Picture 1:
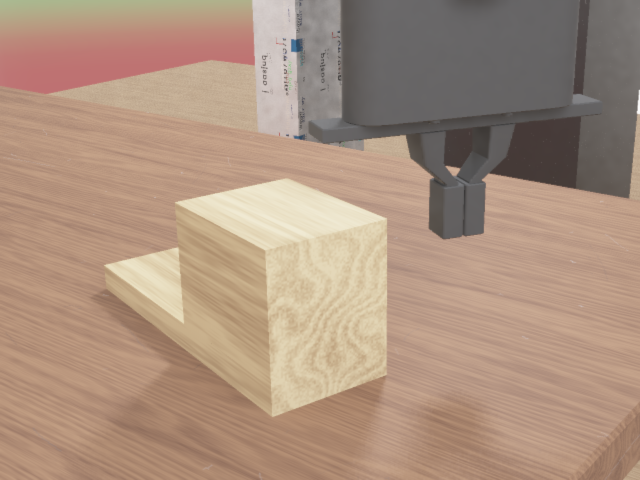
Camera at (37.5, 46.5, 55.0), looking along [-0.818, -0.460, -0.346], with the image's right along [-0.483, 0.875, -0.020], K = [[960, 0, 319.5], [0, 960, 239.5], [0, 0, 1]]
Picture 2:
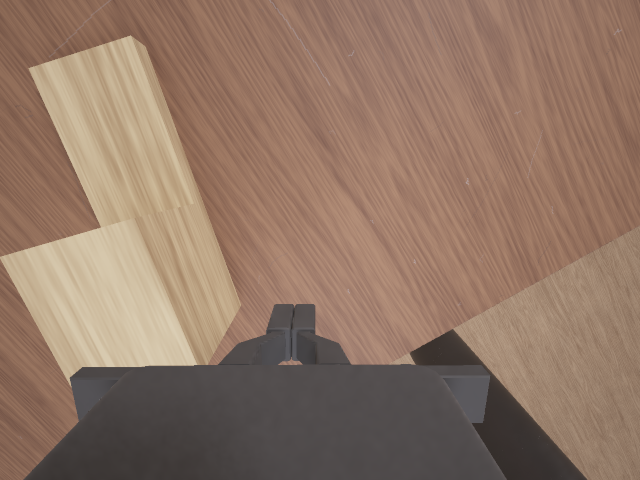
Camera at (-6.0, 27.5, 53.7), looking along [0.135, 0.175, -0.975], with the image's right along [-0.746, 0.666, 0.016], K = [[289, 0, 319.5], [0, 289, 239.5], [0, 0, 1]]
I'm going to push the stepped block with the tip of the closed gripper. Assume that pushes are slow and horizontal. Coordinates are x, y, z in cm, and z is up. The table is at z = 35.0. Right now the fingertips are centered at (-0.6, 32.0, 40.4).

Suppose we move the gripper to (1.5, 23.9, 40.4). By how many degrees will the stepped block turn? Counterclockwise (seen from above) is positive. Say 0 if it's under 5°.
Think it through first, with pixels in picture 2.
The push goes from (294, 318) to (141, 225).
In picture 2, it goes mostly left.
The center of mass is at (146, 258). Projected to the push's height, it's at (117, 272).
The push's line passes above the center of mass.
Pushing left, above the center of mass, turns it counterclockwise.
Answer: 17

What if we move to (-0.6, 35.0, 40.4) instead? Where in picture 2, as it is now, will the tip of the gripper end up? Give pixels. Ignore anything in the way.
(333, 356)

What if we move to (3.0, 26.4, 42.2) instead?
(138, 301)
